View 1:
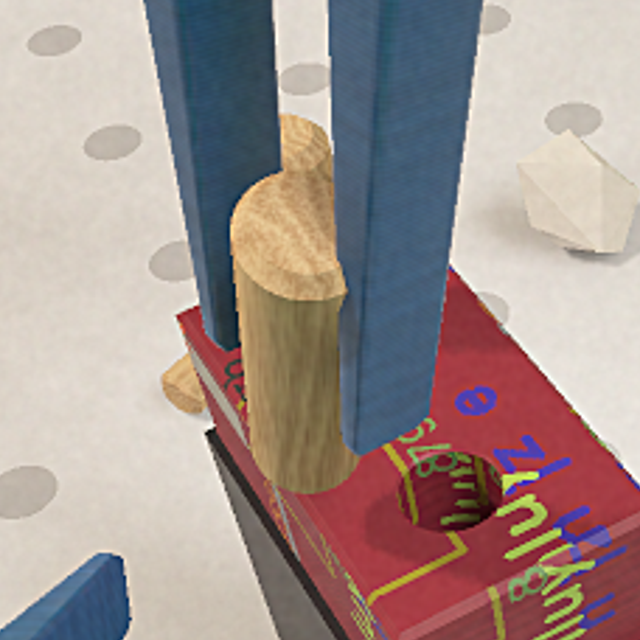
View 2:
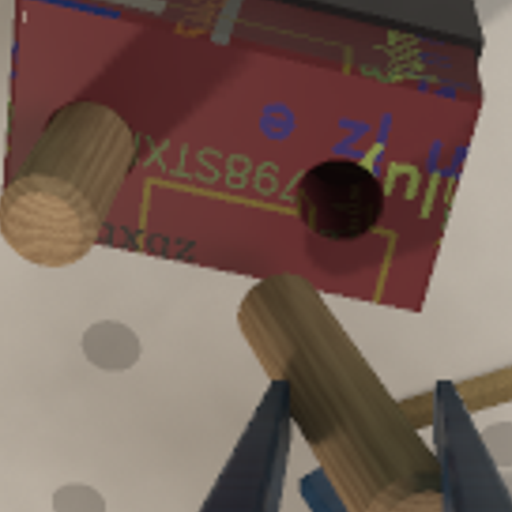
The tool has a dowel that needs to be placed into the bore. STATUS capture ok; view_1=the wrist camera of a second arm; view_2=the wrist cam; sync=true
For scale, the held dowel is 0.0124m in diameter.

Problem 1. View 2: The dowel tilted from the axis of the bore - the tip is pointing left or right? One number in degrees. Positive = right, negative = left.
-24
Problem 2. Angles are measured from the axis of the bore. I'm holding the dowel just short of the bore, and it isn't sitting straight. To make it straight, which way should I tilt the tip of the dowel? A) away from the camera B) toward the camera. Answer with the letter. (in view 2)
A
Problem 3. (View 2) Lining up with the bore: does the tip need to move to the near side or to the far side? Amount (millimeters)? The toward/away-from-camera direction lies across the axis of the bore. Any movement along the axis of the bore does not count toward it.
13.1 mm to the near side
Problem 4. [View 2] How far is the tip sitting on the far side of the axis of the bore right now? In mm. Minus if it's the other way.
13.1
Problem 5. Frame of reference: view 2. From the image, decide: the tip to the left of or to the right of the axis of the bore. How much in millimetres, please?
7.8 mm left
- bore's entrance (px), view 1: (450, 489)
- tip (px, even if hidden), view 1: (307, 447)
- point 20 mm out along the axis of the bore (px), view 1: (428, 369)
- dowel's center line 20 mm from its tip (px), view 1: (306, 374)
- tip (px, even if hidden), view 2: (274, 305)
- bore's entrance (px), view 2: (339, 201)
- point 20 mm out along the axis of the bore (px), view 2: (335, 261)
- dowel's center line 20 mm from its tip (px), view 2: (324, 381)
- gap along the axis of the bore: 10.1 mm
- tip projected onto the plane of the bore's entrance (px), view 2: (279, 274)
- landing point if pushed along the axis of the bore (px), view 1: (323, 504)
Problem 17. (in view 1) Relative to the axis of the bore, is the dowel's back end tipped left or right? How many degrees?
7° right
